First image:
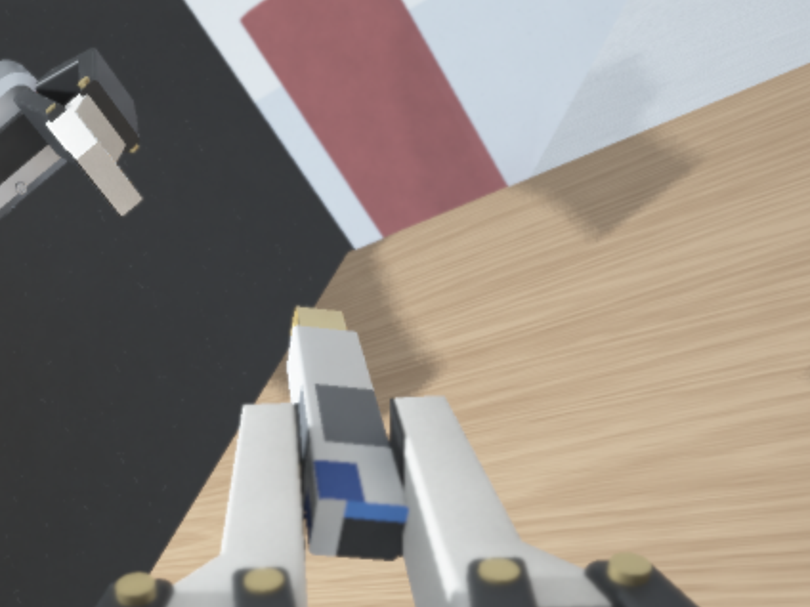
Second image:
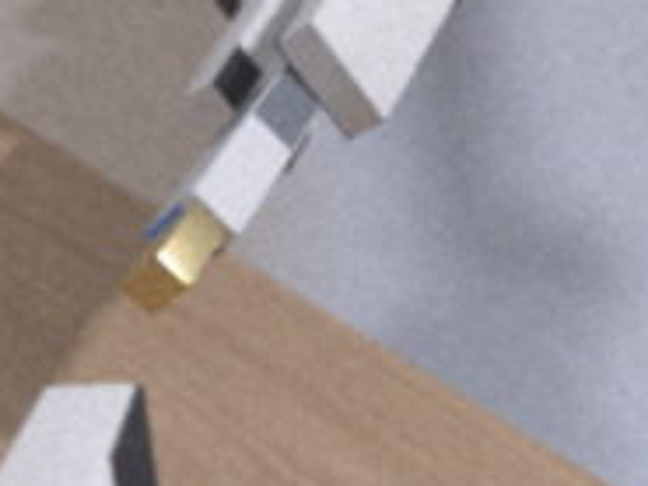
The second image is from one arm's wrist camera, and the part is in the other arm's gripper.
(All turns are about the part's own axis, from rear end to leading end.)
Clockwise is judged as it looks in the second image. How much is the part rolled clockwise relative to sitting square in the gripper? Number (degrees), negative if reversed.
-10
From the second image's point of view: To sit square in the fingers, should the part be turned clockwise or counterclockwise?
Clockwise
